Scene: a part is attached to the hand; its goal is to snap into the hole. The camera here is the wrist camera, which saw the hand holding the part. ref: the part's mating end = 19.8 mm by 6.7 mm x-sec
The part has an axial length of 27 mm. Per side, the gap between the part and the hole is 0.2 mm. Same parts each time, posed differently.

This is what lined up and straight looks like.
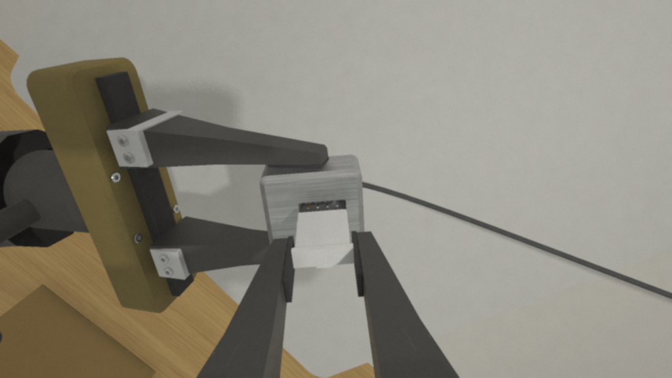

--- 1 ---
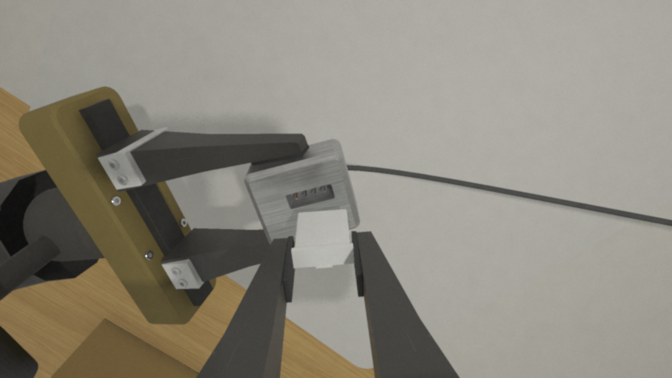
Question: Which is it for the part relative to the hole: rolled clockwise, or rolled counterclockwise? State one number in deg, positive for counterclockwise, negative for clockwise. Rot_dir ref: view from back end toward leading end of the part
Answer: -10.7
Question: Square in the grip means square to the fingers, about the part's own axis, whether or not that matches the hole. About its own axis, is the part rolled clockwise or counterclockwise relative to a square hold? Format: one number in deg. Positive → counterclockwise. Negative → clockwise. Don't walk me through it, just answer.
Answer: 0.0
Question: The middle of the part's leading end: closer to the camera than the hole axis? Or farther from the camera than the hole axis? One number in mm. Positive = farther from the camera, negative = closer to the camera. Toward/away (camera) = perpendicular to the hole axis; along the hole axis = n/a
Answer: 4.3

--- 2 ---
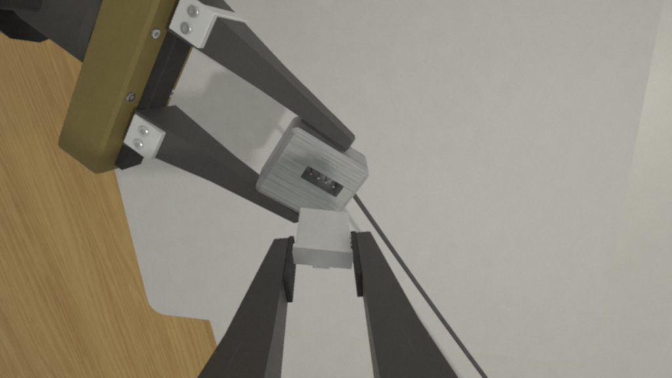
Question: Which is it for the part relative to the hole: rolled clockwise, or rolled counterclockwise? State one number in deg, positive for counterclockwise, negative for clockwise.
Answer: 25.8
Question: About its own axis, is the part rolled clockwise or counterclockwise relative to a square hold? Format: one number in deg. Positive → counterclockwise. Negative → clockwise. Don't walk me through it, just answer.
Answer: -11.4
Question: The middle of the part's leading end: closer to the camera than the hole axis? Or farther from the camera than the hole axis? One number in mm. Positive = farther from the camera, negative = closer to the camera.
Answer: 1.4

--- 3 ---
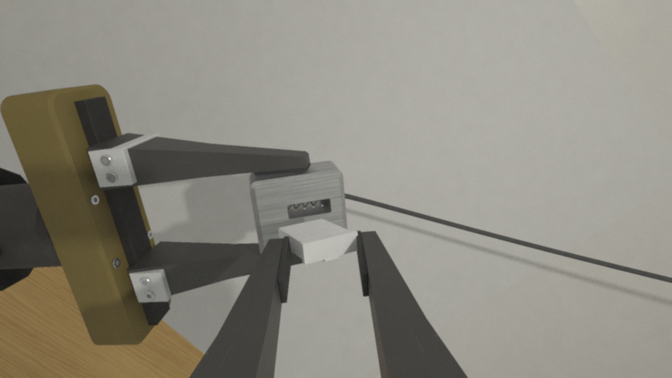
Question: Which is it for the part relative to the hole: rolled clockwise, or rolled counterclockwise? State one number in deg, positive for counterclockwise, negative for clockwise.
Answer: -3.1
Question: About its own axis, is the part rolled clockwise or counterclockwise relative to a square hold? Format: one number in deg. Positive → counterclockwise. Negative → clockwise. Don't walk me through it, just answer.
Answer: 0.8

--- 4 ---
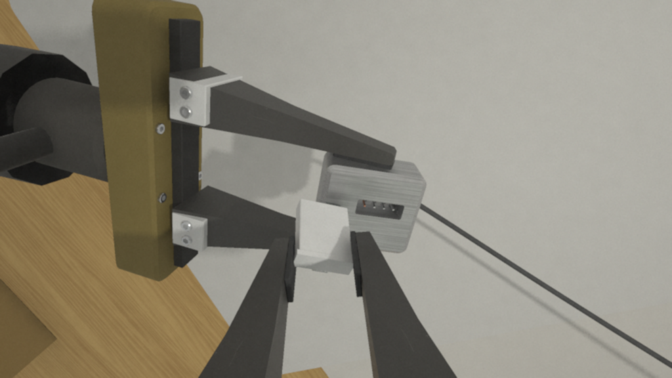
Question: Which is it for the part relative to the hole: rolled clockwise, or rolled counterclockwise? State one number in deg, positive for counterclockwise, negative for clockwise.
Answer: -7.7
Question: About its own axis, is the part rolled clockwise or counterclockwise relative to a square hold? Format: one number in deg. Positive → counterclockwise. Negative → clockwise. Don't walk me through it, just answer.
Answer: -22.5
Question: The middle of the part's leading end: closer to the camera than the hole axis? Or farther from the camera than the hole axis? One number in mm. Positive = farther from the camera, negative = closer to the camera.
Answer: -8.8

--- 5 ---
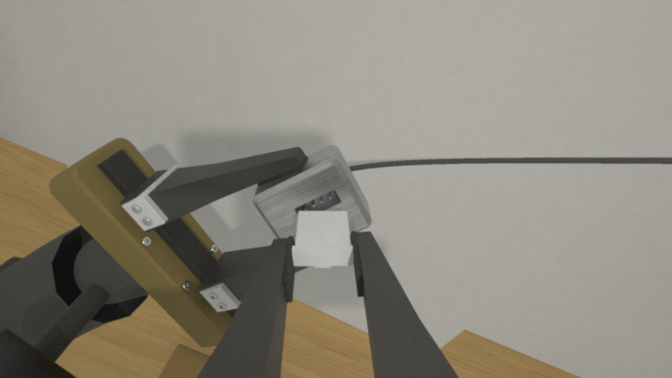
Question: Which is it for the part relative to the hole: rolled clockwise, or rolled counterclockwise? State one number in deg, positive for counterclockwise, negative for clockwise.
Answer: -28.1
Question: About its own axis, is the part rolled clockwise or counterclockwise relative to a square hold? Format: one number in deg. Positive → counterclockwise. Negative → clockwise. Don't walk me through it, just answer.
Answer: -5.0
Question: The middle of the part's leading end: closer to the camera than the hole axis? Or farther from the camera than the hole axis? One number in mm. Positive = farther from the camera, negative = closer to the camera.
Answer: -1.2

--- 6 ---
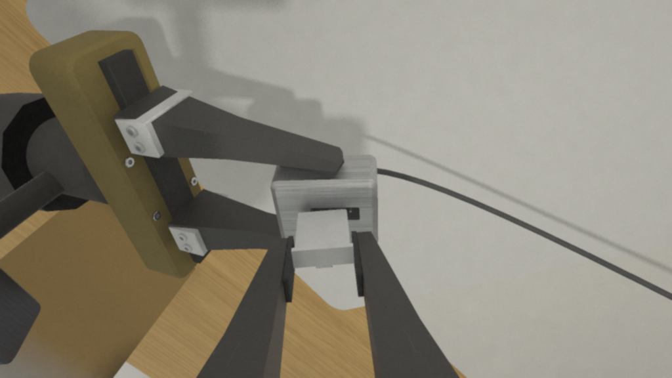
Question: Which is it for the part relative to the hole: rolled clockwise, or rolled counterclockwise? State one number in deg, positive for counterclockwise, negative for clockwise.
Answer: 0.0
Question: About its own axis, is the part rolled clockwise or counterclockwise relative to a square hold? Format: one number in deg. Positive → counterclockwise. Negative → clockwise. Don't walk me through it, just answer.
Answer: 0.0
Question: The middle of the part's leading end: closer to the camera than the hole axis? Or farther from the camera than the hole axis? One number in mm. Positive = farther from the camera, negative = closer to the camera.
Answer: 0.8

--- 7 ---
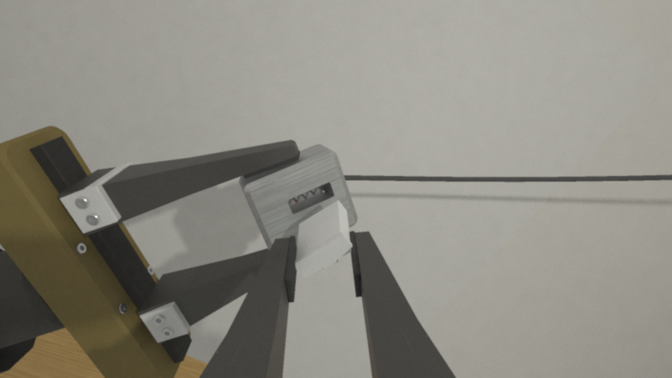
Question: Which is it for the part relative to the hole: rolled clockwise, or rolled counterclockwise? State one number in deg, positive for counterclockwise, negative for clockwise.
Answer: 17.2
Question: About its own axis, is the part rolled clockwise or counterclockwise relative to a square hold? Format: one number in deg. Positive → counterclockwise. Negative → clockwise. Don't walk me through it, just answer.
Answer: 30.0
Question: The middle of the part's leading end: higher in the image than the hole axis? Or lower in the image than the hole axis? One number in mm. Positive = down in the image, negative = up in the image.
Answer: 4.9
